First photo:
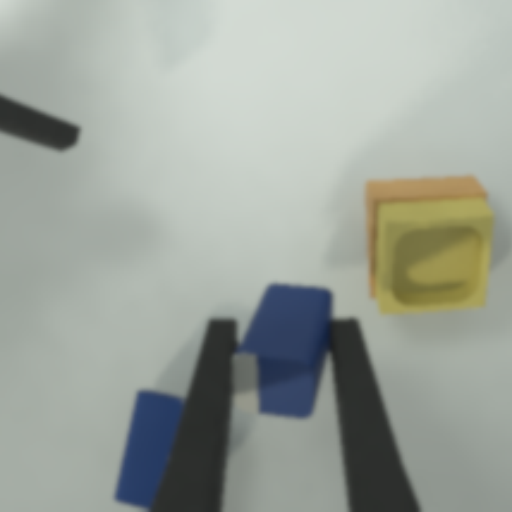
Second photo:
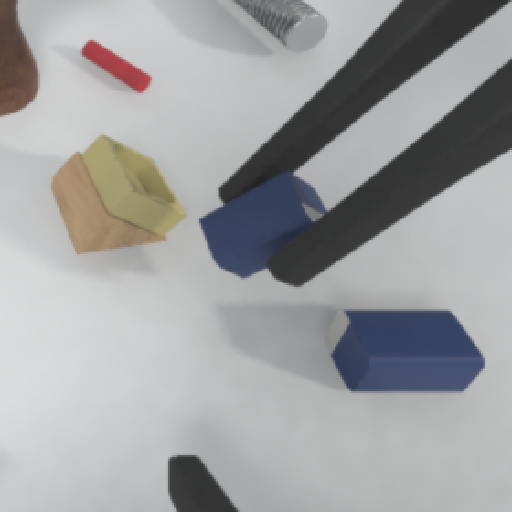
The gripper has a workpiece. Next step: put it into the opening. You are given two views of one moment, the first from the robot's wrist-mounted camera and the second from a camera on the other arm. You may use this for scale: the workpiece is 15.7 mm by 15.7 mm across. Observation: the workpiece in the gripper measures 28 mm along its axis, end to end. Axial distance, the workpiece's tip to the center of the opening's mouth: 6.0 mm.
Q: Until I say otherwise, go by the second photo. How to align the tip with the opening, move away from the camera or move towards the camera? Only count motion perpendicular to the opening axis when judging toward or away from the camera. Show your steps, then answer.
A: The second photo: tip at (221, 248), opening at (143, 173)
The first photo: tip at (299, 312), opening at (437, 267)
Let g be the gap along the axis, d the offset away from the second photo's camera, and s the offset downward in the second photo
s ≈ 30.4 mm
In the second photo it looks 0.6 mm out along the axis: 0.95 g + 0.32 d - 0.02 s = 0.6
In the first photo it looks -2.7 mm out along the axis: 0.51 g + 0.84 d + 0.18 s = -2.7
Solving: g = 5.7 mm, d = -13.2 mm
=> away
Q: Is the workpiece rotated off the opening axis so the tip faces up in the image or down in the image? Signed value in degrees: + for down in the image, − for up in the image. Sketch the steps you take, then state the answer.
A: Tip at (221, 248)
20 mm back along its center line: (284, 216)
If it were straight, that would be at (275, 203)
The difference has a component of 14.8 px down in the image
At about 4.13 px/mm, that's 14.8 / 4.13 = 3.6 mm
Its back end leans asin(3.6 / 20) = 10° that way, so its tip points up in the image
=> -10
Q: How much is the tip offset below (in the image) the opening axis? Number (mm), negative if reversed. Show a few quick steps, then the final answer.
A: Tip at (221, 248), opening at (143, 173)
Gap along the axis ≈ 6.0 mm
Pushed straight in, it lands at (206, 260)
Its miss has a component of 106.8 px down in the image
Scale that way ≈ 3.52 px/mm
Offset = 106.8 / 3.52 = 30.3 mm
=> 30.3
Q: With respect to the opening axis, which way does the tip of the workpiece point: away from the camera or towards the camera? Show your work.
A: If it were straight, the workpiece would be seen about 72° from end-on
It's seen about 67° from end-on
Its back end leans 72 - 67 = 5° towards the camera, so its tip points away from the camera
=> away
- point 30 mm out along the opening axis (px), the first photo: (469, 333)
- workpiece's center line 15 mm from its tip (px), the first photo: (286, 349)
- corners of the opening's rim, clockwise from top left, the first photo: (394, 229), (485, 223), (477, 301), (390, 307)
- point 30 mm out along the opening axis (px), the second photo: (211, 109)
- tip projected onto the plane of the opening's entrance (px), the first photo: (298, 299)
